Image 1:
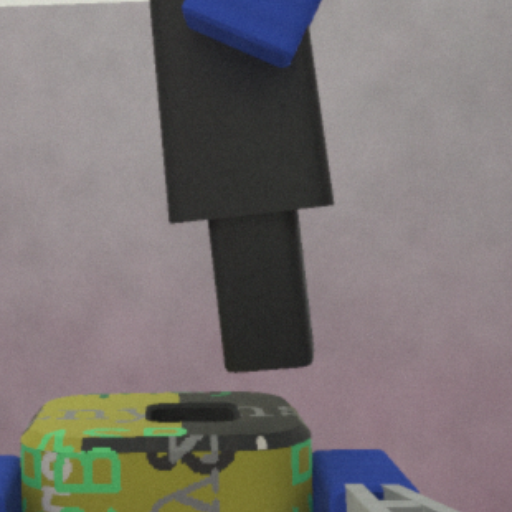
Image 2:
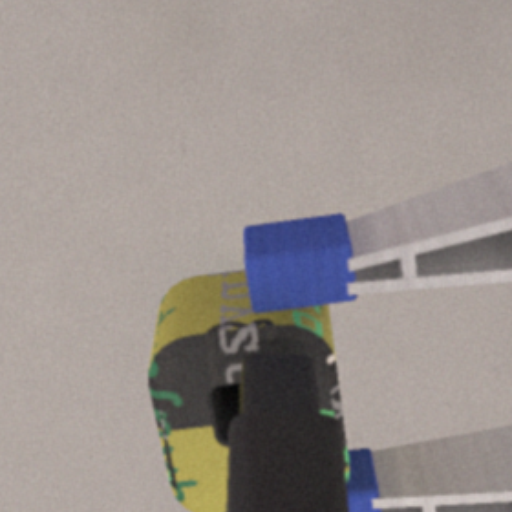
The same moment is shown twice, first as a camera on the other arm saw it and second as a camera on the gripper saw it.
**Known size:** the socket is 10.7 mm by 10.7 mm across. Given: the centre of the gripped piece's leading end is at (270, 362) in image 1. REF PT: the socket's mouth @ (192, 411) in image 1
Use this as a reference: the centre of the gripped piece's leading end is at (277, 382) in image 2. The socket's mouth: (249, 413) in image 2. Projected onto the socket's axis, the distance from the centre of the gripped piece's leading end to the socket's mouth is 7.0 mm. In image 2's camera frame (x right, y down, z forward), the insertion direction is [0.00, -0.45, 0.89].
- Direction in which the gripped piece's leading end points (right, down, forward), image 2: [-0.01, -0.53, 0.85]
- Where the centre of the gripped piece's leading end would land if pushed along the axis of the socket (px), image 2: (276, 356)
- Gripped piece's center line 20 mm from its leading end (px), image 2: (282, 479)
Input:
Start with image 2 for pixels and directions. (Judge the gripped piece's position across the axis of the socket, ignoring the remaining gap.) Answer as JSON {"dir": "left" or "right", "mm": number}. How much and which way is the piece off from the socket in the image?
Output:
{"dir": "right", "mm": 4}
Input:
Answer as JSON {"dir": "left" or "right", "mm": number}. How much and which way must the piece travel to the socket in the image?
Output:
{"dir": "left", "mm": 4}
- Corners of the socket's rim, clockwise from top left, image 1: (150, 404), (231, 402), (237, 420), (149, 421)
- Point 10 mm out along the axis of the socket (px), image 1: (190, 333)
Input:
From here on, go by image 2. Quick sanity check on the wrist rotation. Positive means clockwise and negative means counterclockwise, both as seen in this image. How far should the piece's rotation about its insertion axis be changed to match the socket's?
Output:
-10°
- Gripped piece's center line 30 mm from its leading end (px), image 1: (242, 119)
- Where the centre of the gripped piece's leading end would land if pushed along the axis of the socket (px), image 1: (272, 419)
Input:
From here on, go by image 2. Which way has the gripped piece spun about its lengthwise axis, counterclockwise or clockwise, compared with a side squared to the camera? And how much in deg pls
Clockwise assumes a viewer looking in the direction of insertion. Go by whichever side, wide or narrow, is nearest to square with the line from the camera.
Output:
Clockwise, 5°
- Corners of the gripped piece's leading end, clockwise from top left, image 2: (244, 353), (314, 355), (309, 410), (241, 408)
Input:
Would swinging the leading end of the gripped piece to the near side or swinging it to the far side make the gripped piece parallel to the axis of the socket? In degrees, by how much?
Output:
Far side, 5°
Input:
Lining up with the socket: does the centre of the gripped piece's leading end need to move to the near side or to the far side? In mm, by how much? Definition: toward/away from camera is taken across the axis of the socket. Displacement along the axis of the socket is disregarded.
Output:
Far side, 10 mm
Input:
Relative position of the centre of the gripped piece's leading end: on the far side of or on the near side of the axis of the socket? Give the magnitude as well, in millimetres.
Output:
Near side, 10 mm
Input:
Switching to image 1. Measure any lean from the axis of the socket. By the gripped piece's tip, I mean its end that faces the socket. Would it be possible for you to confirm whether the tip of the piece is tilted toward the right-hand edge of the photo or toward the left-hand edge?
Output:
It is tilted toward the right-hand edge.
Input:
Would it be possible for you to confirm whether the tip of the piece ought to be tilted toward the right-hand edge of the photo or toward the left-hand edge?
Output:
It ought to be tilted toward the left-hand edge.
